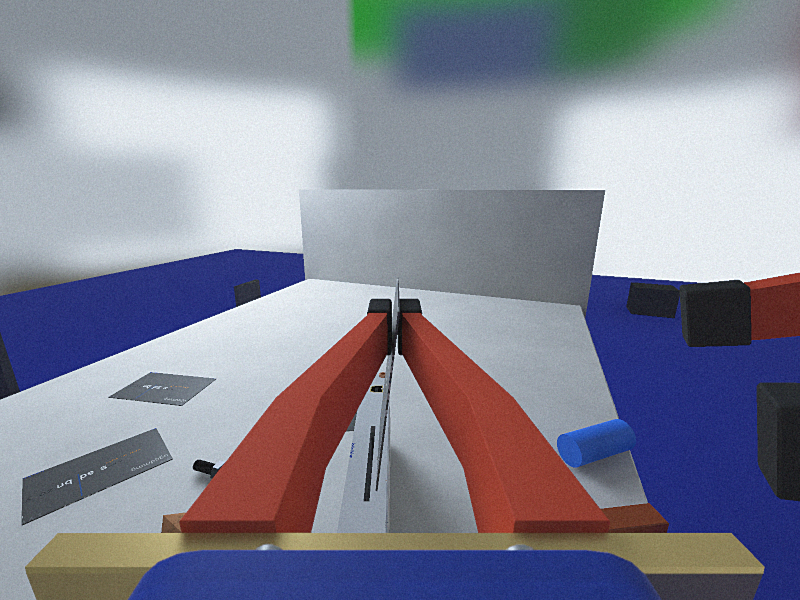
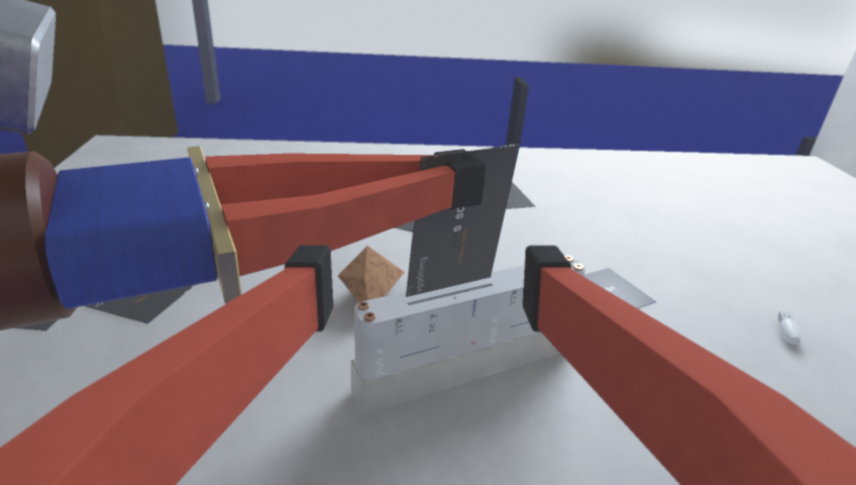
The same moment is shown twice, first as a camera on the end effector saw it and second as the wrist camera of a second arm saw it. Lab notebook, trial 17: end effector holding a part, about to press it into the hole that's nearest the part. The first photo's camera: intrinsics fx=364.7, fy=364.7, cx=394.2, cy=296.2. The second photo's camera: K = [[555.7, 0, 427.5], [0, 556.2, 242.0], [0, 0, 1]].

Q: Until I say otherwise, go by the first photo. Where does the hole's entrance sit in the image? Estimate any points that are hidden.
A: (370, 458)
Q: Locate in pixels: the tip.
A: (378, 449)
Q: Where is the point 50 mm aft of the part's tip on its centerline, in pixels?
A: (389, 363)
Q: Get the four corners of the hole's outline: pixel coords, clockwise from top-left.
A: (370, 426), (375, 426), (369, 501), (363, 501)
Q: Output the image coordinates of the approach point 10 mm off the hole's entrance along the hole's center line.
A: (369, 442)
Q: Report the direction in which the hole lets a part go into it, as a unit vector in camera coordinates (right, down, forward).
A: [0.00, 0.96, 0.29]
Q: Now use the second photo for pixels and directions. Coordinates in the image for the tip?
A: (449, 286)
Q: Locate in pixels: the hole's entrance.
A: (451, 293)
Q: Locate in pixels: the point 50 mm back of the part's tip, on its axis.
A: (461, 213)
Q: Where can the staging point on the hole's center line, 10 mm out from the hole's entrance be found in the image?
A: (452, 279)
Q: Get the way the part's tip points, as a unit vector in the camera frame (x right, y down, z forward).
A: [-0.10, 0.80, 0.59]
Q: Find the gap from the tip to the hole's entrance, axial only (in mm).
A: 9.5 mm
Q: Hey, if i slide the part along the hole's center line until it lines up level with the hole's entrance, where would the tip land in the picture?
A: (448, 300)
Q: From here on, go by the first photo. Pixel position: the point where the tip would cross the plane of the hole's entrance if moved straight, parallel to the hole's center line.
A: (379, 464)
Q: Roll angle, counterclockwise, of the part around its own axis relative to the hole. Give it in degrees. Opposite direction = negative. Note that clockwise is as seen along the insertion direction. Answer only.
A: 0
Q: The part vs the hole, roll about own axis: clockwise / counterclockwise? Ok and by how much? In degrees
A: 0°
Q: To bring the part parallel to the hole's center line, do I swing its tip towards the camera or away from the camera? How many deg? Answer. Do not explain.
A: towards, 1°
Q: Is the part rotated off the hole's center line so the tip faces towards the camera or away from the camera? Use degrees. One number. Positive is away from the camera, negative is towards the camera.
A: 1
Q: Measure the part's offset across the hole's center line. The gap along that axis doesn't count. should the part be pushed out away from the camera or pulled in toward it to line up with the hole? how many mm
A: pushed out away from the camera, 5.0 mm
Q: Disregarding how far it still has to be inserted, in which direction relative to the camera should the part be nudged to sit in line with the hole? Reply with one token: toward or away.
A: away
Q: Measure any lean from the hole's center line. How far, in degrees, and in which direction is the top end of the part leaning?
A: 7° to the right
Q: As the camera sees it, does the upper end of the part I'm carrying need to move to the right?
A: No
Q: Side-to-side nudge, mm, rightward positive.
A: -4.7 mm
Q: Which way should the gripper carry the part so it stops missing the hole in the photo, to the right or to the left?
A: It should carry it to the left.
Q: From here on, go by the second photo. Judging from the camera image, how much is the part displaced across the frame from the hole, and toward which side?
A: 1.5 mm toward the left
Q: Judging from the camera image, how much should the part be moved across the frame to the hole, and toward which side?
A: 1.5 mm toward the right
